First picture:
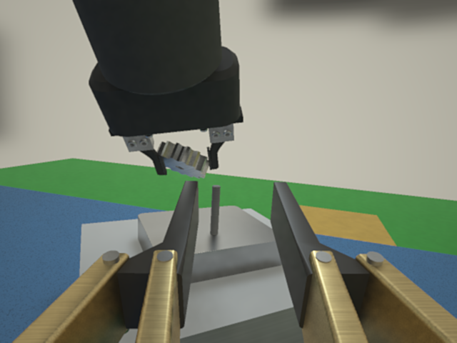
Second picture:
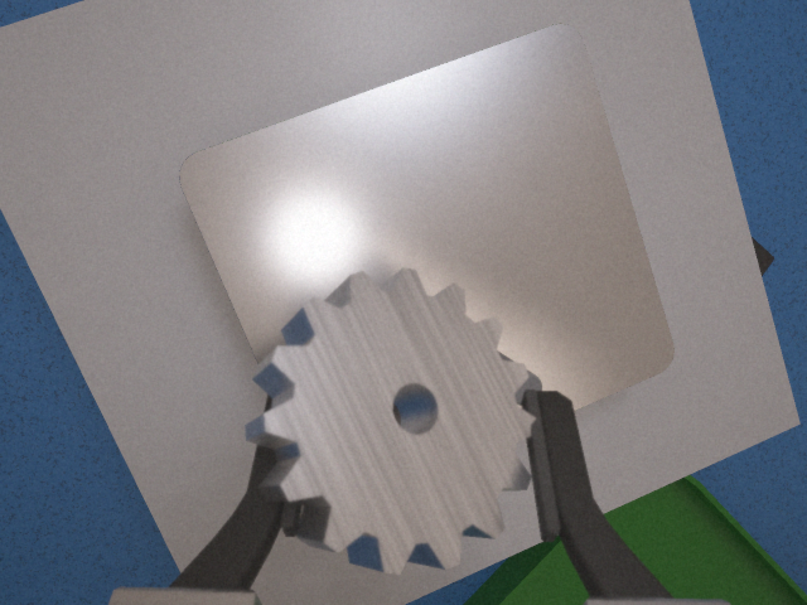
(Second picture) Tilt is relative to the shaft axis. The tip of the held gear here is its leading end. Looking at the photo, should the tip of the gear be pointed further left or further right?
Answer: It should be pointed further right.
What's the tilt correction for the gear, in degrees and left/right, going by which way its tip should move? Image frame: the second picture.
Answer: 18° right
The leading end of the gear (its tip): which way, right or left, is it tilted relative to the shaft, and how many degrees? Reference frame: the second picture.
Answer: Left, 18°
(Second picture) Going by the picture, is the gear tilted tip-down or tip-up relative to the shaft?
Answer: tip-down
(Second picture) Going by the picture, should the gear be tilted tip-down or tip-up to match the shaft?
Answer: tip-up
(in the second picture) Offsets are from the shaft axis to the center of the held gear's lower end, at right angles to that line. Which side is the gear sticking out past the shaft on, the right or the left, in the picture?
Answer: left
